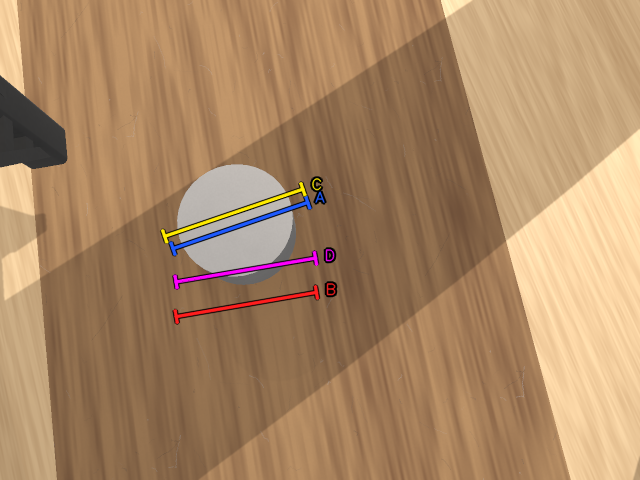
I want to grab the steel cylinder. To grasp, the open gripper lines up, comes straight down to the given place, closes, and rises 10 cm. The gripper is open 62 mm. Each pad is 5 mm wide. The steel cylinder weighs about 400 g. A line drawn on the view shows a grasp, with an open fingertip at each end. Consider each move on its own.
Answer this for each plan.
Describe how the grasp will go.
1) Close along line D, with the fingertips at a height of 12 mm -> A finger catches its edge, and pushes it aside.
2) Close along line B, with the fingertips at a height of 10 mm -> The fingers miss it, and close on air.
